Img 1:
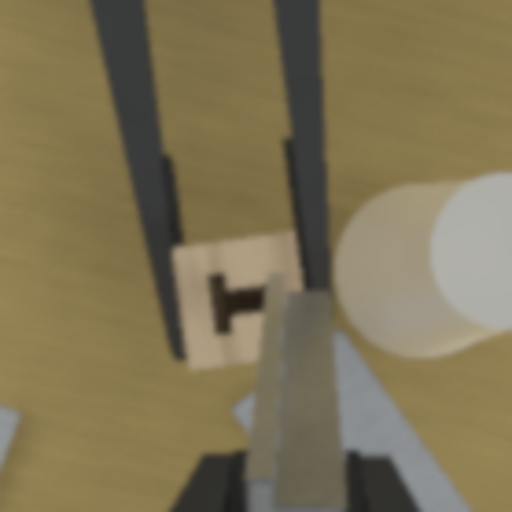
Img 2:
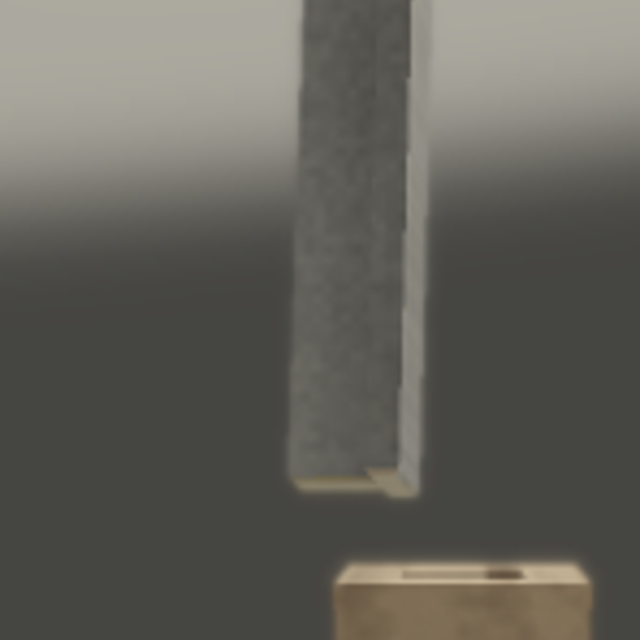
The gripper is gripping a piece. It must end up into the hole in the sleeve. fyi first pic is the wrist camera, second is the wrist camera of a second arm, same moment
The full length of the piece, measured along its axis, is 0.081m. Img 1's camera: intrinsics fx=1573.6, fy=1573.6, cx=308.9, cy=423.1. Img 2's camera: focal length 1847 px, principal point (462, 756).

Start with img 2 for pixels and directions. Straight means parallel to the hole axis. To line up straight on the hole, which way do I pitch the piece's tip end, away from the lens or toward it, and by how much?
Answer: Away from the lens, 13°

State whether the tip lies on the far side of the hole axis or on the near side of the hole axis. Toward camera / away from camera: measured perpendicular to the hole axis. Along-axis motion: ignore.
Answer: far side

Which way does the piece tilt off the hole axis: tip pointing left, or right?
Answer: left

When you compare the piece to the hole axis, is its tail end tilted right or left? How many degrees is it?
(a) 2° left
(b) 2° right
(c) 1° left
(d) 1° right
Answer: b

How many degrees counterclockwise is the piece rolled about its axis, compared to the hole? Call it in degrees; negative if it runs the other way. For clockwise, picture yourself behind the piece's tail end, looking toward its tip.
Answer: -9

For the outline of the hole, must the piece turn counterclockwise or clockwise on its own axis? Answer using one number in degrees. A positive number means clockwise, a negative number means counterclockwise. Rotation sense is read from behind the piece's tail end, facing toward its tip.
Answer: -9
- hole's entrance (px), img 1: (241, 301)
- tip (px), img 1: (298, 303)
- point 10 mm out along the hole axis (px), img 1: (237, 299)
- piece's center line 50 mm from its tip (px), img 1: (297, 415)
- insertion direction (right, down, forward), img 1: [0.00, -0.06, 1.00]
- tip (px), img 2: (351, 486)
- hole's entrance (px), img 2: (462, 574)
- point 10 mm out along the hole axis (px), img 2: (462, 419)
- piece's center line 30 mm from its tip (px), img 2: (364, 42)
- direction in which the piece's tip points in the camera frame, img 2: [-0.03, 1.00, -0.06]
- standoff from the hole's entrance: 0.0056 m
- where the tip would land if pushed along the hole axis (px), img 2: (351, 572)
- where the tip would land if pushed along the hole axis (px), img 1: (299, 303)
